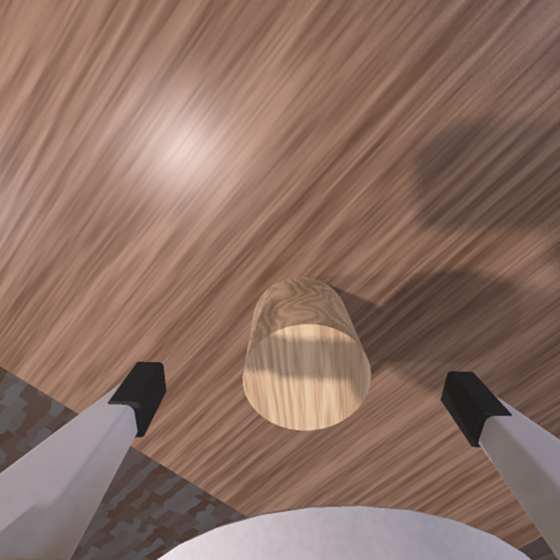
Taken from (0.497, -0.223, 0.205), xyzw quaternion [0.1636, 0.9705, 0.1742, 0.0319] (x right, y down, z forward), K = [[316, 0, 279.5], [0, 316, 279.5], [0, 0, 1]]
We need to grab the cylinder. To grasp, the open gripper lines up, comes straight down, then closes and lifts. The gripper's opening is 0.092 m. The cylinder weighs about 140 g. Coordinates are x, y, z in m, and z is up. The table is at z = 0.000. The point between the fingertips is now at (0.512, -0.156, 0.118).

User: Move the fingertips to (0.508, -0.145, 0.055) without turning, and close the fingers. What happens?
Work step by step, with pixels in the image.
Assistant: Open fingertips: (224, 315) and (398, 320)
Their height above the table: 0.055 m
Way in: clear.
The fingers overlap it by 0.012 m from their tips.
They meet a corner or a slope.
That's too steep for friction to hold.
Answer: It slips out as the fingers close.

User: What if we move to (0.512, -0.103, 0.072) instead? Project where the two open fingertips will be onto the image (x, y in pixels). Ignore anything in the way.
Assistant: (241, 399) and (416, 404)

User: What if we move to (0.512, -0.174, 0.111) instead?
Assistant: (150, 322) and (424, 331)
